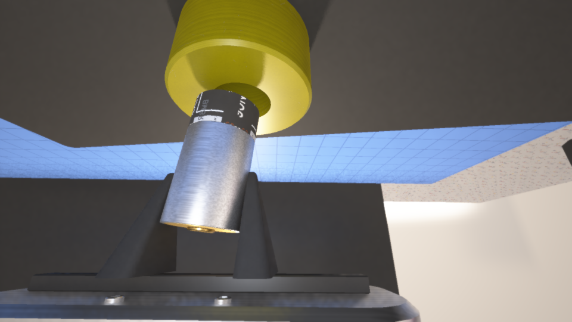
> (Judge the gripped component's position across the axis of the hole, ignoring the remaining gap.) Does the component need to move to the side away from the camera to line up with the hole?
Yes
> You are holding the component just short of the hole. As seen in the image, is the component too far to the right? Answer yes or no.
No
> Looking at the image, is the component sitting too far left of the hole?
Yes
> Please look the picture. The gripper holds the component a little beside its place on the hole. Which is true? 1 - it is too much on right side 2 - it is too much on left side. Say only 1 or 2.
2
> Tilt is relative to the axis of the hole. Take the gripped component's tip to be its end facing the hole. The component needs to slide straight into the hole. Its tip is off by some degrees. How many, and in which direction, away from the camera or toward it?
2 degrees, toward the camera.
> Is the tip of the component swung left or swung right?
It's swung right.
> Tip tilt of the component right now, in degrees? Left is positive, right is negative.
-5°
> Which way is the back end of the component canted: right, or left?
It's canted left.
